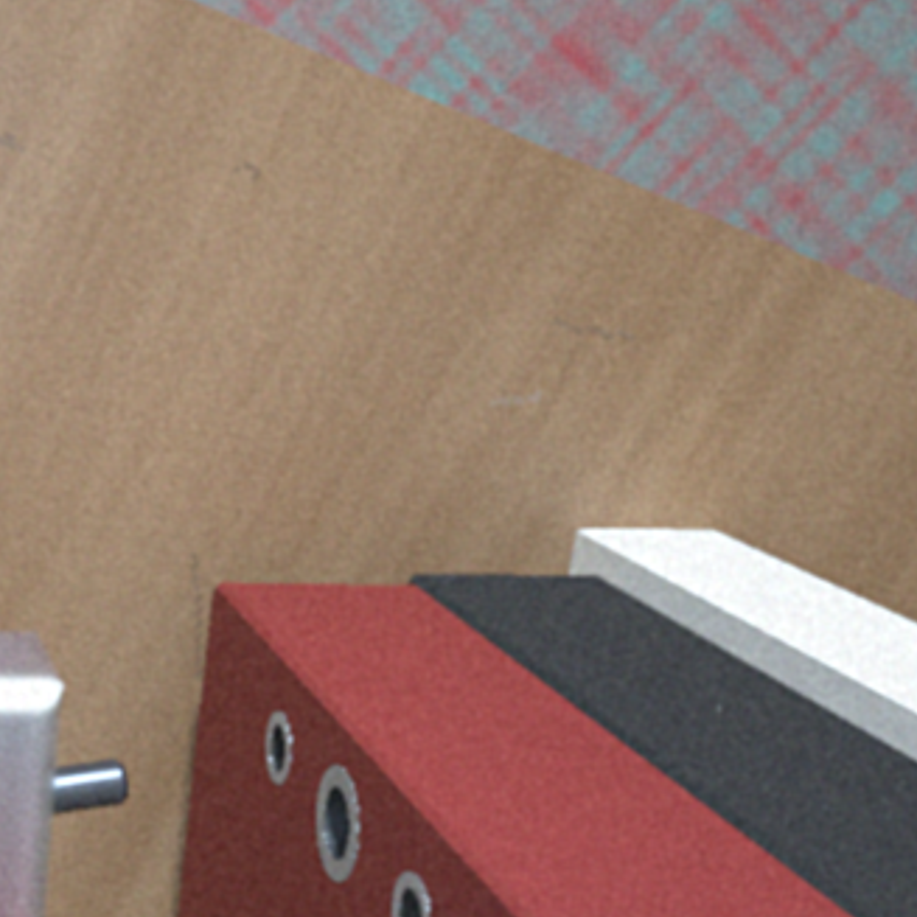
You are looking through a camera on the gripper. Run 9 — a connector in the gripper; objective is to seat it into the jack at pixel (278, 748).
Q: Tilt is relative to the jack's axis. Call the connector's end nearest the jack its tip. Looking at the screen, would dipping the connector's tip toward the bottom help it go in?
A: Yes
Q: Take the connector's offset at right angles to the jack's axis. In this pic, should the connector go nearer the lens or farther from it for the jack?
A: Farther
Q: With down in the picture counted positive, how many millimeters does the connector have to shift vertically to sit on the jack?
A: -3.1 mm
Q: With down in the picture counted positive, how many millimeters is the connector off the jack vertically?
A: 3.1 mm
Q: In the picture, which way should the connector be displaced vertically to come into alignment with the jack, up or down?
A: Up
